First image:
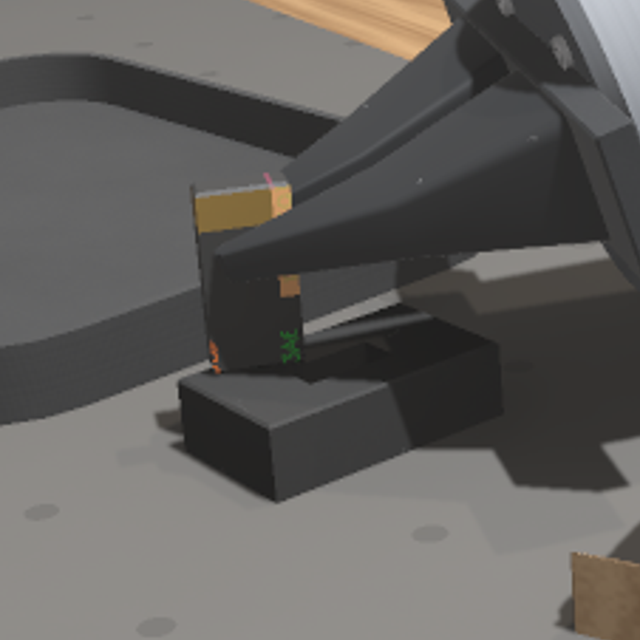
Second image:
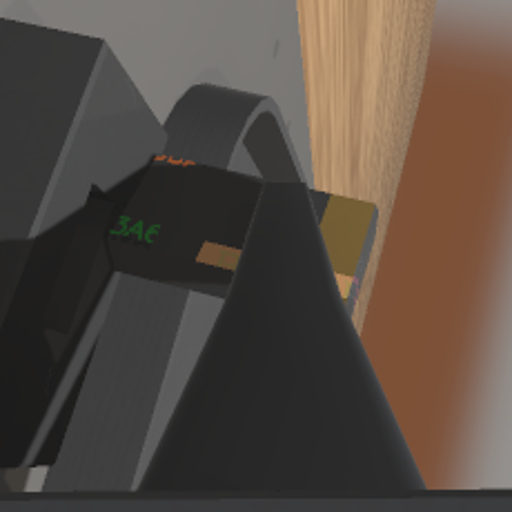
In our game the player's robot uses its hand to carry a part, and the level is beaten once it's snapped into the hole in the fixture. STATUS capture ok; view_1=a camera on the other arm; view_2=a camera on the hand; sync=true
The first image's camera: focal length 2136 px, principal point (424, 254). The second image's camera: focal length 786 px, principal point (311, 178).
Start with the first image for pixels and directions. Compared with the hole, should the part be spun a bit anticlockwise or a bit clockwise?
anticlockwise
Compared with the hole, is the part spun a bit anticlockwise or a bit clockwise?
clockwise
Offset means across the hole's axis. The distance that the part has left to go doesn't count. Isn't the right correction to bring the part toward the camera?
Yes
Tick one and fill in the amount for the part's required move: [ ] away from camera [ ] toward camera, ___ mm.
Toward camera, 3.3 mm
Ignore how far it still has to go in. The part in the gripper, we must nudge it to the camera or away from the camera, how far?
To the camera, 3.3 mm.
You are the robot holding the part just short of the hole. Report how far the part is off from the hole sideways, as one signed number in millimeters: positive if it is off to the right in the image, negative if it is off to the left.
-12.6 mm
